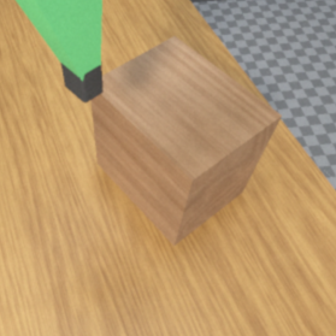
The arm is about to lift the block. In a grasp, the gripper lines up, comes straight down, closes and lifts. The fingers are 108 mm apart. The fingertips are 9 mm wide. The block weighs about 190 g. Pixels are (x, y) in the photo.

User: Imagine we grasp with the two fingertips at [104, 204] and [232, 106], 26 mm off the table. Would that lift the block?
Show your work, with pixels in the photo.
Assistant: Way in: clear.
The fingers overlap it by 45 mm from their tips.
Width at the pads: 59 mm
Once gripped, the pads press on it head-on.
Weight: about 190 g
Center of mass: [174, 143], 2 mm horizontally from the middle of where it's gripped
The pads can hold that.
Answer: Yes
